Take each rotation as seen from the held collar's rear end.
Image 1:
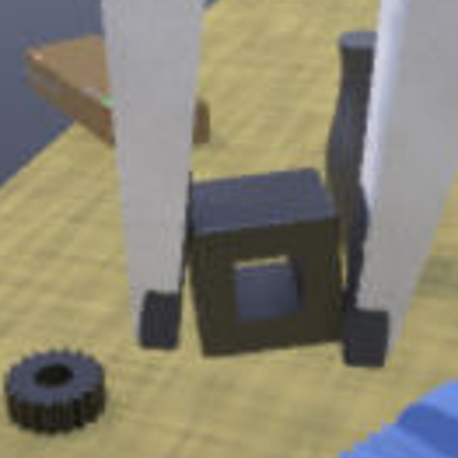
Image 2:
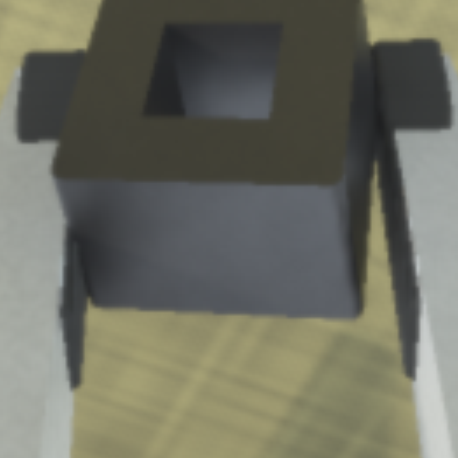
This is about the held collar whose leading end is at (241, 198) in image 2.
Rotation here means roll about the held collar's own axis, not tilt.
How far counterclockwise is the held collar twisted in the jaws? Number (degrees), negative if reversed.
-9.6
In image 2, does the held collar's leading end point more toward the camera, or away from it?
Away
